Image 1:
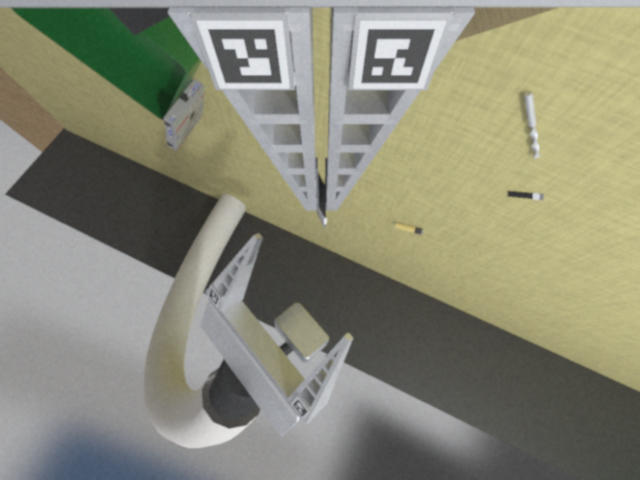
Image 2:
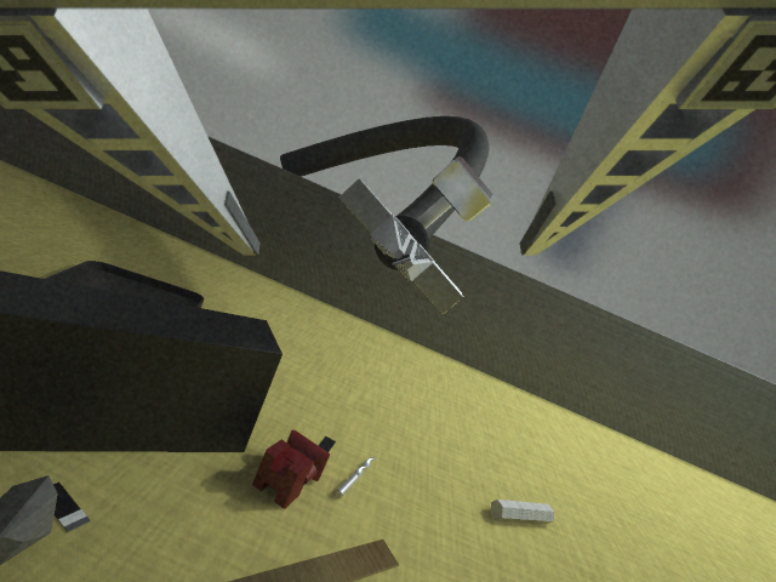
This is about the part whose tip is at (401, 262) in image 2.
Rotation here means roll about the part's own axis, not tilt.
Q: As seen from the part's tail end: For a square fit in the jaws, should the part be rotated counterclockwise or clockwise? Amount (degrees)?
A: 23° clockwise
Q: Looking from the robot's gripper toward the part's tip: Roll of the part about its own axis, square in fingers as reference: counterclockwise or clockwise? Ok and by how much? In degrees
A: 23° counterclockwise
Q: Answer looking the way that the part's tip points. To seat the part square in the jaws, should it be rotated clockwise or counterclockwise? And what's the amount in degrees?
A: 23° clockwise
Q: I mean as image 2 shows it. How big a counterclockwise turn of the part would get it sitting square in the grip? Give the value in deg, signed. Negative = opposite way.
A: 23
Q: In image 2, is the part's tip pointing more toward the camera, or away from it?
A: Toward
